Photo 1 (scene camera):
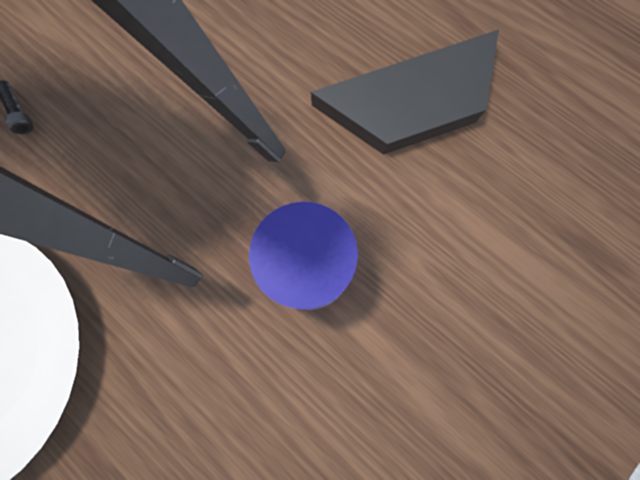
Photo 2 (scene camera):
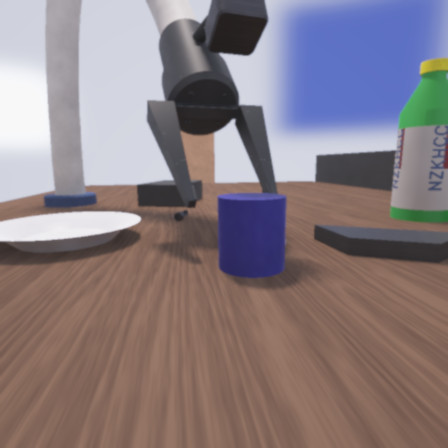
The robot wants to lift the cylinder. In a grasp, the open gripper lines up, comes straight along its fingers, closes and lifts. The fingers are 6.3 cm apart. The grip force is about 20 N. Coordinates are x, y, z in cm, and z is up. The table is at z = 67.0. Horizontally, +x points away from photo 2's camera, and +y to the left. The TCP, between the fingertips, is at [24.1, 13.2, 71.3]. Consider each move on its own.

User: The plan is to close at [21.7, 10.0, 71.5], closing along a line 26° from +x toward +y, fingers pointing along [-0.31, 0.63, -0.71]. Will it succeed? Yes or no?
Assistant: No

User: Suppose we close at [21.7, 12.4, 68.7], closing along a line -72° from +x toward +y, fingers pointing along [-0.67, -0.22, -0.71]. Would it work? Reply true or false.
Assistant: true

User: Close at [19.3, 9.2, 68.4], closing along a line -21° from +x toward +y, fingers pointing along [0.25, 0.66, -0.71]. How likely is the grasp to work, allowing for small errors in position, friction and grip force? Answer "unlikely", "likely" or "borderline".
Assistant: unlikely

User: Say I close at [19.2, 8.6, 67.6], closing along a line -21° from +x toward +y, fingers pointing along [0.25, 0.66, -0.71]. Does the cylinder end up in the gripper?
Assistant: No.

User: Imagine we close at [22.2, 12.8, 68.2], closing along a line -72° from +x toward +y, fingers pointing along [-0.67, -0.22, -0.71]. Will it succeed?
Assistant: No

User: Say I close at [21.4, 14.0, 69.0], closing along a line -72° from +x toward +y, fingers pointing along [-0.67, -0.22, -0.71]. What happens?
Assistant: A finger hits the cylinder on the way in.

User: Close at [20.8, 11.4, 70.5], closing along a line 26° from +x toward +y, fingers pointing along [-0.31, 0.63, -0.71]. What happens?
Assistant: It's held firmly, and lifts cleanly.

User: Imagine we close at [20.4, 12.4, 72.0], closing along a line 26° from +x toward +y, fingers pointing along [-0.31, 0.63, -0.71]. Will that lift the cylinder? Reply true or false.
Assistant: true

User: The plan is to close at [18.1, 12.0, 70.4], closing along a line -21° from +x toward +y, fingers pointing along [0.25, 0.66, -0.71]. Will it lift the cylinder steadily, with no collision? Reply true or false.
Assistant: false
